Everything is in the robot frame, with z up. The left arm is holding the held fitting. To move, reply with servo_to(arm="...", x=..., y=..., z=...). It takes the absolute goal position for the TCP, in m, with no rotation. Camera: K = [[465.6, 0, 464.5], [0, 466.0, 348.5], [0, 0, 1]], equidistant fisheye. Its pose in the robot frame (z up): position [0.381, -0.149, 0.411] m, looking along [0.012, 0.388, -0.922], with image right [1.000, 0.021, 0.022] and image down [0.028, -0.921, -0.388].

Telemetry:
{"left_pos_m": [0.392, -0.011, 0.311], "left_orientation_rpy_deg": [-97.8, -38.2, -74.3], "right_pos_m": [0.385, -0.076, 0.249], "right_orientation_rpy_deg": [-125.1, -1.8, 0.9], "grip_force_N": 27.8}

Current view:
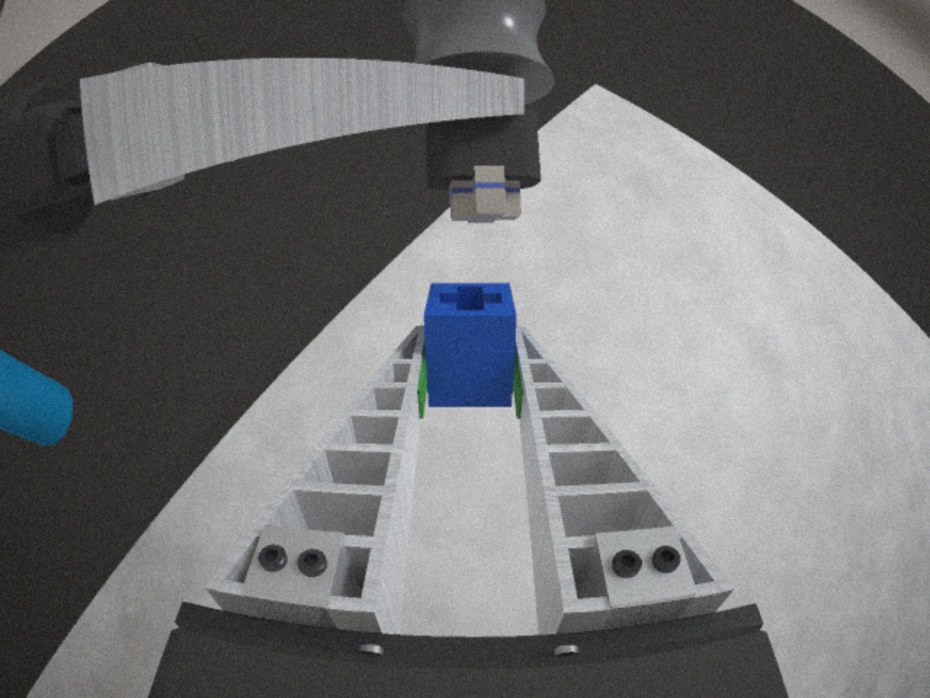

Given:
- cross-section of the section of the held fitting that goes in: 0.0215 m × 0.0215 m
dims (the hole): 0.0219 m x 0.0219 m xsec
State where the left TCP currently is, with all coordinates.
[0.392, -0.011, 0.311]
